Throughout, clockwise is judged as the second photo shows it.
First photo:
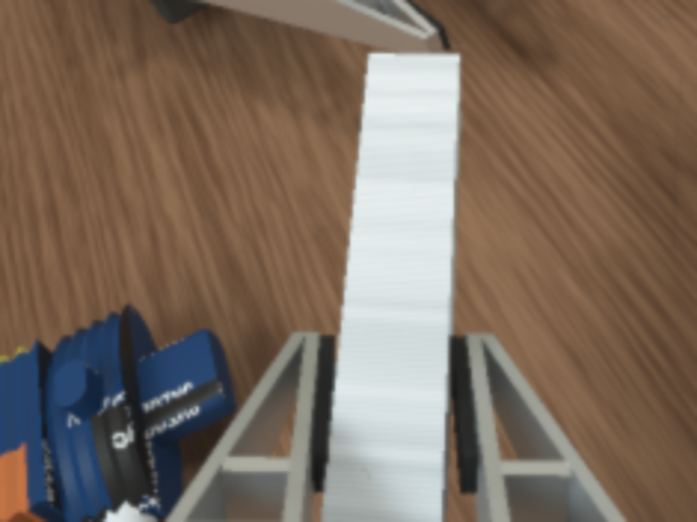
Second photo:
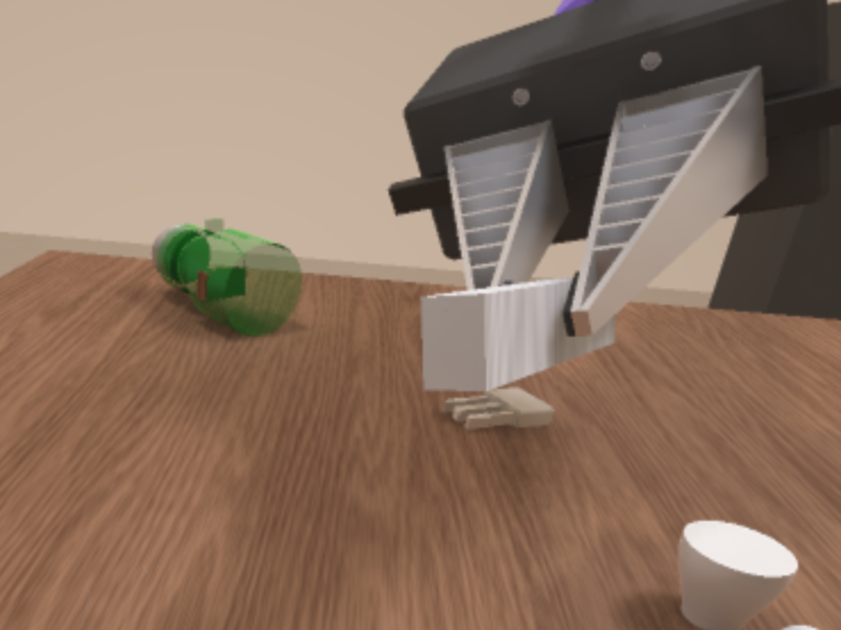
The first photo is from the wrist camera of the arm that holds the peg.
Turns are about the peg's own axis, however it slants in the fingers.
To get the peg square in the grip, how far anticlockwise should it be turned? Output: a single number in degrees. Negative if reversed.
4
